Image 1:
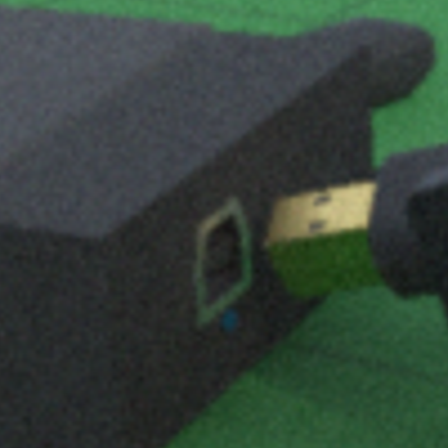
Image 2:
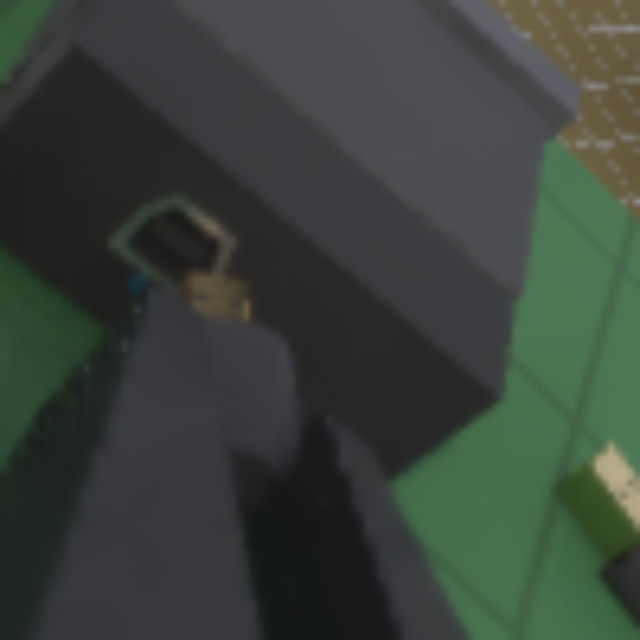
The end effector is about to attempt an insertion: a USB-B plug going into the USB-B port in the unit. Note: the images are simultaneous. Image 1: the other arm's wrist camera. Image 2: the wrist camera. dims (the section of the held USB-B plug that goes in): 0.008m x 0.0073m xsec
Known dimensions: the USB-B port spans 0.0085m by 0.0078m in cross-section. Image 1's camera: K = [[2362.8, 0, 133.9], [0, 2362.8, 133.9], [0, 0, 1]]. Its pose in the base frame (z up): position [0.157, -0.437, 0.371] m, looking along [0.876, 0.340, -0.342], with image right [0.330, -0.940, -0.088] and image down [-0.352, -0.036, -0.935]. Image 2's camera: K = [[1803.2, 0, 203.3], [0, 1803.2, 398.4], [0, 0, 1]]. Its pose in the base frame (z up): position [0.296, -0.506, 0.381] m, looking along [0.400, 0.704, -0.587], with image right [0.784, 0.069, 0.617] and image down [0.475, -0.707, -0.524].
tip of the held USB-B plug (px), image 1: [284, 245]
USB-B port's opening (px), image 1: [222, 258]
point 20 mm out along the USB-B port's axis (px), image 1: [408, 285]
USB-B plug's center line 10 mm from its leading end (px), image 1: [374, 229]
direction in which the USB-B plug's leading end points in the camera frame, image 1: [-0.85, 0.18, 0.49]
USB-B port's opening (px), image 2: [176, 246]
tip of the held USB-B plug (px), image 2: [208, 306]
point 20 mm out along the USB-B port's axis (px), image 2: [128, 362]
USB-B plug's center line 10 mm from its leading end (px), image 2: [211, 353]
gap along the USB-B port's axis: 4 mm
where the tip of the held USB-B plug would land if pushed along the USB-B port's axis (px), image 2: [217, 284]
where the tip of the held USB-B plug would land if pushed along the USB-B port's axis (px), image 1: [249, 240]
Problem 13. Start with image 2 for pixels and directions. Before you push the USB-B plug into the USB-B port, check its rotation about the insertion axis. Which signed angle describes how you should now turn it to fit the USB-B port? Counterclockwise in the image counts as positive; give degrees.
-27°
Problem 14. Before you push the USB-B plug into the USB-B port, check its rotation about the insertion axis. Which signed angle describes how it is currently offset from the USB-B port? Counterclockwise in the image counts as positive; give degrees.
+27°
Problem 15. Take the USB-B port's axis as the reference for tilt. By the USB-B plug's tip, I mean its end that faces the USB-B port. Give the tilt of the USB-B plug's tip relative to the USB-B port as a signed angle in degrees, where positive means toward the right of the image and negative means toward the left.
-10°
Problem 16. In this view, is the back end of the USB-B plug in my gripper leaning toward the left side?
No
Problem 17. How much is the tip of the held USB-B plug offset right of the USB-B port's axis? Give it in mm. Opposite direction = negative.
5
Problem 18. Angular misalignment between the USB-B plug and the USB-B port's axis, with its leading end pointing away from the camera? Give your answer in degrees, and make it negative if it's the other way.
12
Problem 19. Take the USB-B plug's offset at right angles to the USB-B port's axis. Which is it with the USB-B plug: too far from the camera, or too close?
Too far from the camera, 3 mm.
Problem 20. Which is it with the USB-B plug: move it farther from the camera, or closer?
Move it closer to the camera, 3 mm.
